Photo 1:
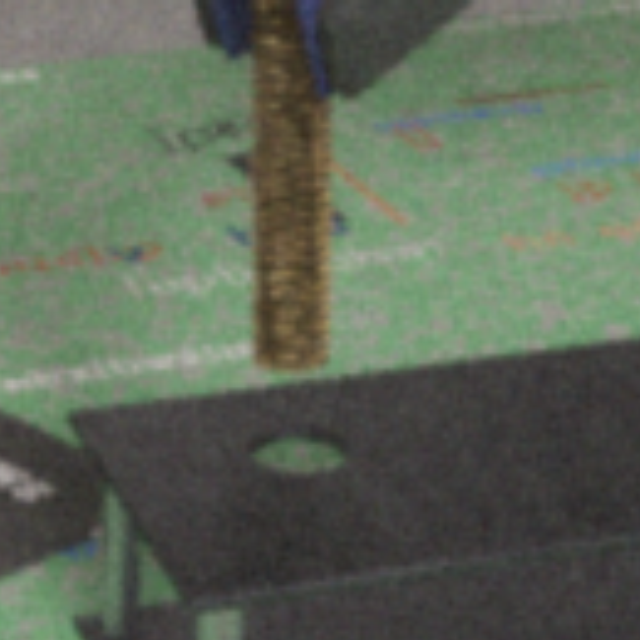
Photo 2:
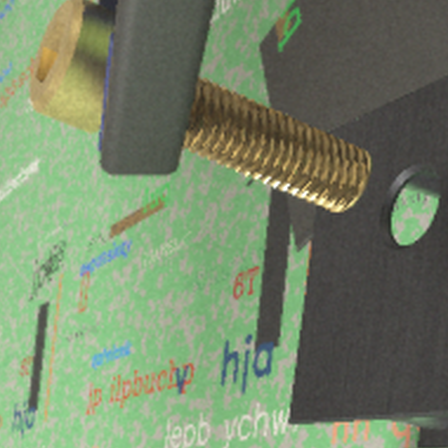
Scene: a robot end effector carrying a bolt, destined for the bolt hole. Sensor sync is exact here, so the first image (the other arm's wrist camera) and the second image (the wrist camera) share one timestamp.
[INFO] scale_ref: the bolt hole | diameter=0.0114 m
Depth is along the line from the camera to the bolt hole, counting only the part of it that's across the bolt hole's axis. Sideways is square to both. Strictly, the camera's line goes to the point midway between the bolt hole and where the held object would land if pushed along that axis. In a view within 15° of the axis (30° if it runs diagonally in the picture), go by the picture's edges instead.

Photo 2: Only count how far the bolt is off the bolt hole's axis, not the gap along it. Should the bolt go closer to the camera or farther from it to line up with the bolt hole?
Closer
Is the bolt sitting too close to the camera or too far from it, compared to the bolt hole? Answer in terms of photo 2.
Too far
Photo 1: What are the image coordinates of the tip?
[290, 362]
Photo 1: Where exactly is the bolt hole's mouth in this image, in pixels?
[299, 448]
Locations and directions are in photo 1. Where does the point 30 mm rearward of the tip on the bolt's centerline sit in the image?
[291, 91]
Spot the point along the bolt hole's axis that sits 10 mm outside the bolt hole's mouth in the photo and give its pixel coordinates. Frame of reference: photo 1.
[303, 369]
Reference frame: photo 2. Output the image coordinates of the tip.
[351, 181]
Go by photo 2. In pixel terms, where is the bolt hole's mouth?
[408, 207]
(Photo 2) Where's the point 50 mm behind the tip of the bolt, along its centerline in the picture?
[58, 55]
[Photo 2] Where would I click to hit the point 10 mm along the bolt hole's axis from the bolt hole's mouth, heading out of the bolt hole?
[356, 192]
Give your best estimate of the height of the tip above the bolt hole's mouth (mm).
10 mm
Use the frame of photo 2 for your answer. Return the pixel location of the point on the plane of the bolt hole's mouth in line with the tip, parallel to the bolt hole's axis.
[405, 197]
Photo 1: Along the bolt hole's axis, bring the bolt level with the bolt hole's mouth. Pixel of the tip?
[286, 443]
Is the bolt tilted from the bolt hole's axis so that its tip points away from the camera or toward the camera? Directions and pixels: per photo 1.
Toward
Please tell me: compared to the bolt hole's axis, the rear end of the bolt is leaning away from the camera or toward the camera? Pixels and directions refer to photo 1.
Away
